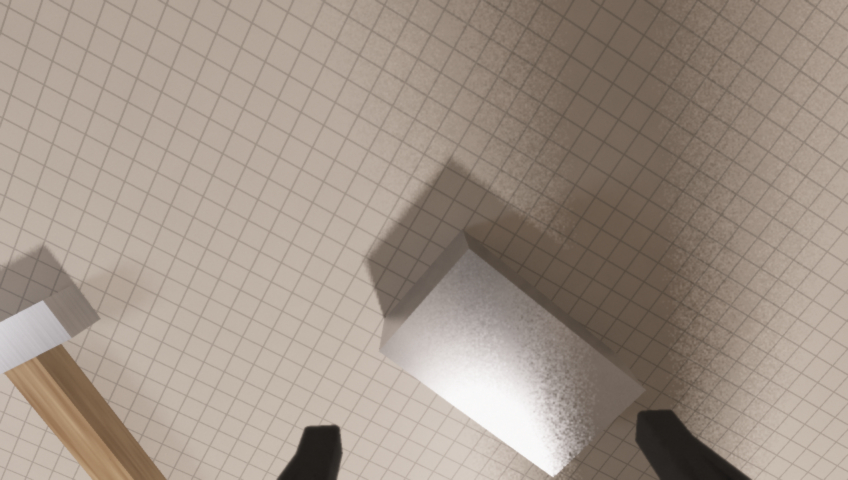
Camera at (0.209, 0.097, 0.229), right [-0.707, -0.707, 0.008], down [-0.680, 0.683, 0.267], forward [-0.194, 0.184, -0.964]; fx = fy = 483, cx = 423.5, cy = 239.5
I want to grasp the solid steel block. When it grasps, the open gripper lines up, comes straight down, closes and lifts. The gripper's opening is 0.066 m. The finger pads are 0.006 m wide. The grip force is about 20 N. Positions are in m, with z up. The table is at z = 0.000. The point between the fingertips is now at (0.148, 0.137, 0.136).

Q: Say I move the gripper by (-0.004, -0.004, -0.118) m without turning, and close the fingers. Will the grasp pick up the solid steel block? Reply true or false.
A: false

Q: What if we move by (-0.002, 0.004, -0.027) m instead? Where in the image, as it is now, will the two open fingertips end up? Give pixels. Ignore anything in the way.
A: (352, 389) and (586, 378)

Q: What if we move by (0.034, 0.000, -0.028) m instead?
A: (263, 292) and (509, 280)
